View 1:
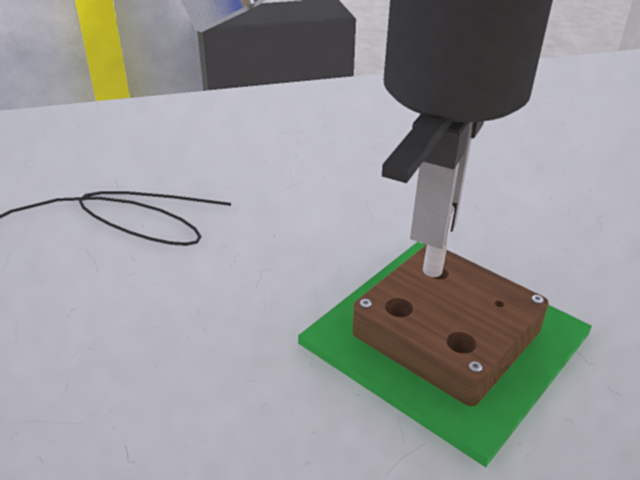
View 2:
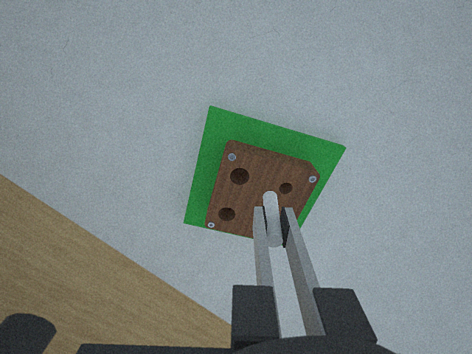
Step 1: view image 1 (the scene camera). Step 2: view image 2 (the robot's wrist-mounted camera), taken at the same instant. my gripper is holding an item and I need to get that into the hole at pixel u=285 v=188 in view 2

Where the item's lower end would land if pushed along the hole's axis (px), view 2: (267, 187)
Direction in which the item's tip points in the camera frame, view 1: [-0.02, 0.74, 0.67]
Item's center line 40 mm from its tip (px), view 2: (273, 240)
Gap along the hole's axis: 12 mm
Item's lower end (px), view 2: (270, 196)
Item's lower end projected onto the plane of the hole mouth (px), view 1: (430, 287)

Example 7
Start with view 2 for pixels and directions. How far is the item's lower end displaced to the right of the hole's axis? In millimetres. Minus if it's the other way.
-12
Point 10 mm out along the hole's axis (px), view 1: (441, 258)

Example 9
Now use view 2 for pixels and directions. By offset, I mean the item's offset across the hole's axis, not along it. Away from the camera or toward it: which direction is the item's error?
Toward the camera.

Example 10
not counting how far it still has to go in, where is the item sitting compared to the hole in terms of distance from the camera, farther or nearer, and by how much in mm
nearer, 5 mm
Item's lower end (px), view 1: (432, 270)
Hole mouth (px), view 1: (438, 273)
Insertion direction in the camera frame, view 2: [0.01, -0.48, 0.88]
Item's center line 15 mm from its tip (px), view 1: (436, 248)
